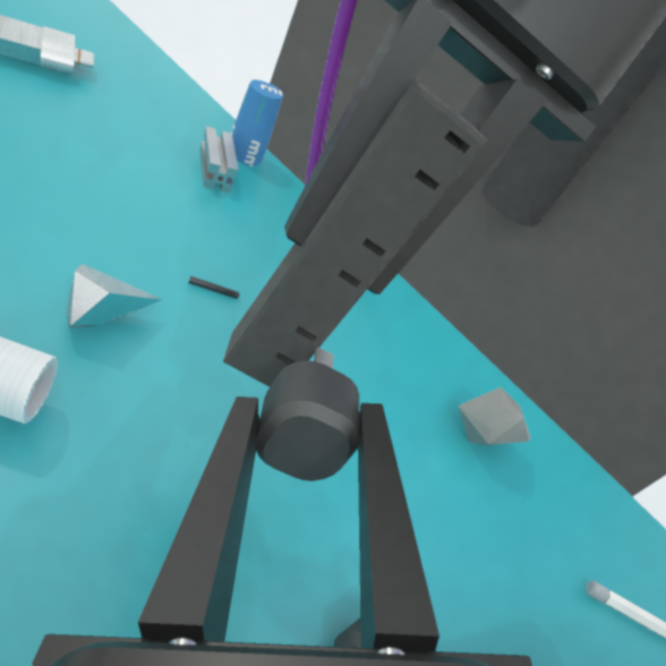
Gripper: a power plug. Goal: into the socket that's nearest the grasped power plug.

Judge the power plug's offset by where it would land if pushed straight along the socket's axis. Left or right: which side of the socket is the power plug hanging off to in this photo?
right
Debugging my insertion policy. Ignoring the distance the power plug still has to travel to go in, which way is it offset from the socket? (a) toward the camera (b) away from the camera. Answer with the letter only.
b
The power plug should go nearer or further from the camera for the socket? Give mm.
Nearer, 6.1 mm.
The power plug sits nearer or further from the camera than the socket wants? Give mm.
Further, 6.1 mm.
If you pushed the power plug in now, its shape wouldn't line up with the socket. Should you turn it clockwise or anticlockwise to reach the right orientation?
Turn it clockwise.
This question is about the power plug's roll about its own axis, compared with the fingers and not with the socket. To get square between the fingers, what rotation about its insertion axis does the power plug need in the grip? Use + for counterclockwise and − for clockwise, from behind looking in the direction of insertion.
28°
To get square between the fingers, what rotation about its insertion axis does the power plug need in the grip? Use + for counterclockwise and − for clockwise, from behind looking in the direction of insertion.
28°
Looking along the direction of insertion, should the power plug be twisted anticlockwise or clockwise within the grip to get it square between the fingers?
anticlockwise
